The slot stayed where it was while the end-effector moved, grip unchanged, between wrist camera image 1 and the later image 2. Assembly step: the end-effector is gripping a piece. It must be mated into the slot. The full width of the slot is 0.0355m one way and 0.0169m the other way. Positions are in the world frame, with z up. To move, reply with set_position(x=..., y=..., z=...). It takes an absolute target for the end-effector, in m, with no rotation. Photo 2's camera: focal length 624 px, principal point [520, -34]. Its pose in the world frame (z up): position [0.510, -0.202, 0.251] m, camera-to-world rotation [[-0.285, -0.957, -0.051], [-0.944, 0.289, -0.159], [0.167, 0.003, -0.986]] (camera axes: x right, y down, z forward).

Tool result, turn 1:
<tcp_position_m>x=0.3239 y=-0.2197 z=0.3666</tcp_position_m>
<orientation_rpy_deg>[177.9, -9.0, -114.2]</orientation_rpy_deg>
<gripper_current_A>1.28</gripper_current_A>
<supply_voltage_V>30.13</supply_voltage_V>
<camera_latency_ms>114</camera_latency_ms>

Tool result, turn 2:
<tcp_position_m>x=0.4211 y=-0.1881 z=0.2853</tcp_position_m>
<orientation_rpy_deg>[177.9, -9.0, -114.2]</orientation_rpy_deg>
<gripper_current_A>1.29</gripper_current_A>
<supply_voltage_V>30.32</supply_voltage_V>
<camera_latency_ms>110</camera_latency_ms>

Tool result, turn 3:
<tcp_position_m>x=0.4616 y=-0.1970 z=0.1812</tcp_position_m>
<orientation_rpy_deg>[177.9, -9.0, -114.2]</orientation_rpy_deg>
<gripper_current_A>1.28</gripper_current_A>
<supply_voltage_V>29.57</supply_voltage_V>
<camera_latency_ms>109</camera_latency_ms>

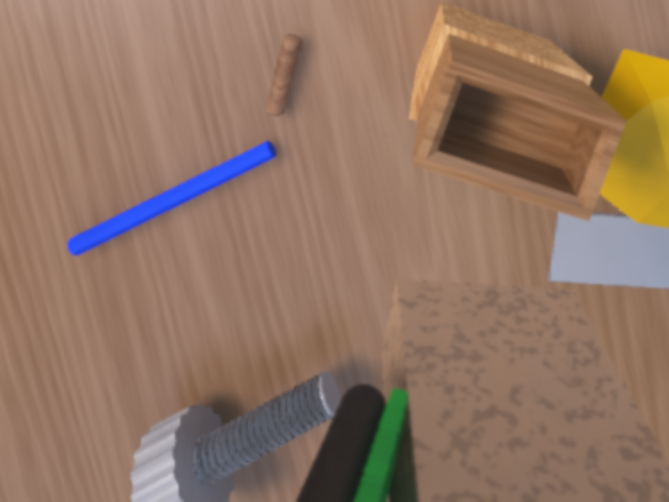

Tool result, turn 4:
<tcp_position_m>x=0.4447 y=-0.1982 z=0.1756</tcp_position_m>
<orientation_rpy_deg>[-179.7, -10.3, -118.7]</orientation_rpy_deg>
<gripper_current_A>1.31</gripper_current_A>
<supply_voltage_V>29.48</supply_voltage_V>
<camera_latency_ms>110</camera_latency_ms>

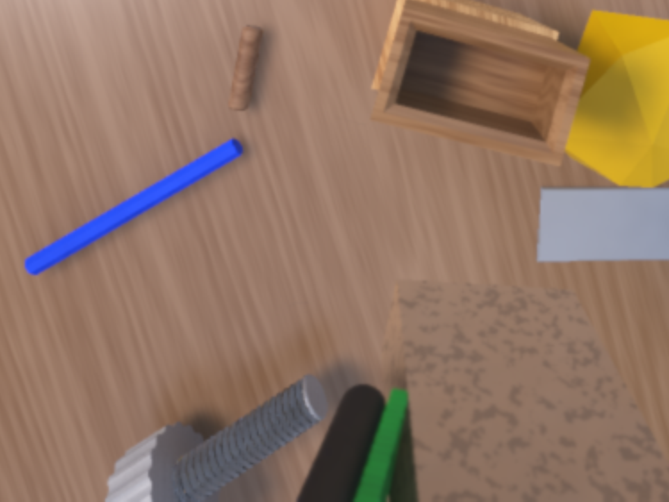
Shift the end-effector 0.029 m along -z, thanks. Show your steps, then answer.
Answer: Now at x=0.4447 y=-0.1982 z=0.1756
Move by x=0.0000 y=0.0000 z=-0.0290
x: 0.4447 + 0.0000 = 0.4447
y: -0.1982 + 0.0000 = -0.1982
z: 0.1756 - 0.0290 = 0.1466
=> set_position(x=0.4447, y=-0.1982, z=0.1466)
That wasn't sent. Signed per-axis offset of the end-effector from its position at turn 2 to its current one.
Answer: x=0.0236 y=-0.0101 z=-0.1097
